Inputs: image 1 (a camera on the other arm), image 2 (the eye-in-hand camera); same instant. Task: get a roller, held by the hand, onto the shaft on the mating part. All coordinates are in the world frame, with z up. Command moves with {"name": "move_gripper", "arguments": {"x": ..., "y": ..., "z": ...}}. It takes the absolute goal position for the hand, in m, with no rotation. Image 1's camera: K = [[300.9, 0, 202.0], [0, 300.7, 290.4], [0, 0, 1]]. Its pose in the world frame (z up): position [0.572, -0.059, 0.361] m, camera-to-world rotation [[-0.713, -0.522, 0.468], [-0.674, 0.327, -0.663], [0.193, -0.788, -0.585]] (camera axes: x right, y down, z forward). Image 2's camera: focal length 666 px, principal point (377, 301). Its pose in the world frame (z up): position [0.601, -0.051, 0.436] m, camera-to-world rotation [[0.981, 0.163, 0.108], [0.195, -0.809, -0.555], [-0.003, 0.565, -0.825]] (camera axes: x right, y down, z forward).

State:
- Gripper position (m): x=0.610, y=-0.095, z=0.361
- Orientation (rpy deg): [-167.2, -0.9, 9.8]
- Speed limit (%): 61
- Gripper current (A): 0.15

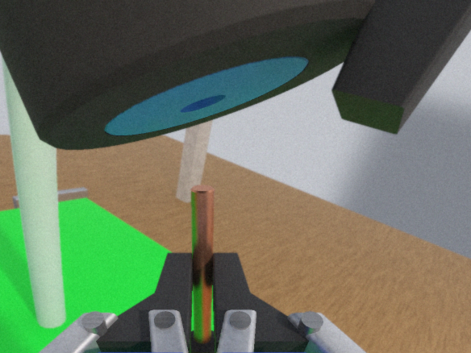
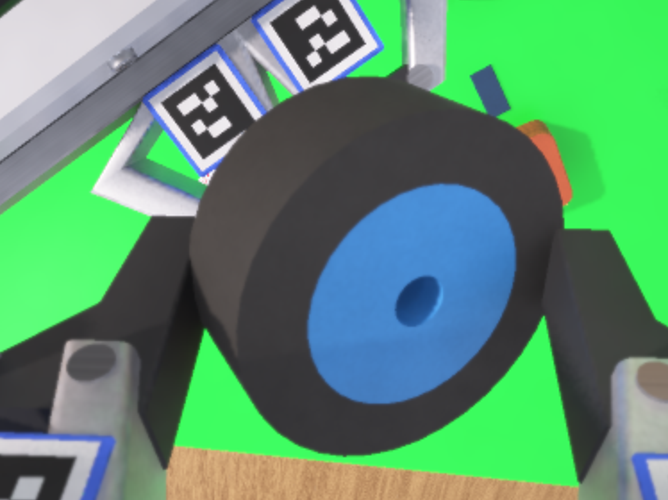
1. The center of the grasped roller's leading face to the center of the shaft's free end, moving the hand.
{"name": "move_gripper", "arguments": {"x": 0.624, "y": -0.115, "z": 0.342}}
